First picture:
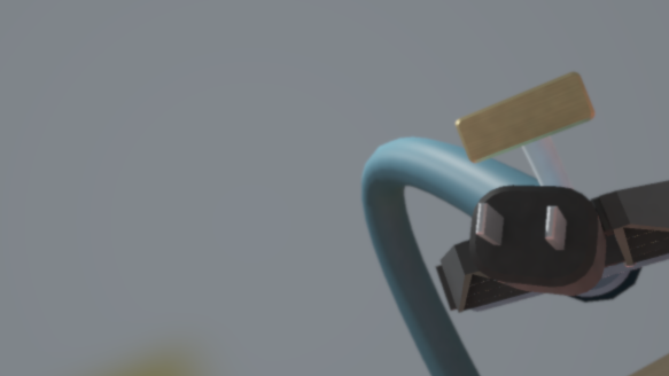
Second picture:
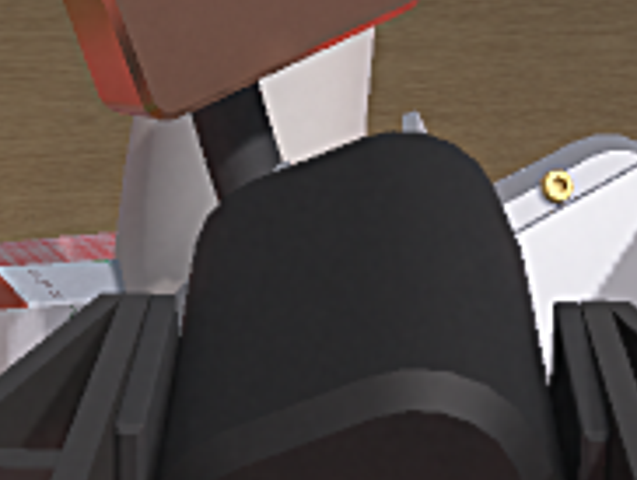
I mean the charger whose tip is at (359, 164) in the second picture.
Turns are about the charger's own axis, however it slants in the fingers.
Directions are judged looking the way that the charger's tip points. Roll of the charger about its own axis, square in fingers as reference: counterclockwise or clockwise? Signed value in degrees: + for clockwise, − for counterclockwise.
-24
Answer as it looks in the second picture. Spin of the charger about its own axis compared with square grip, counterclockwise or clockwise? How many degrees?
counterclockwise, 24°
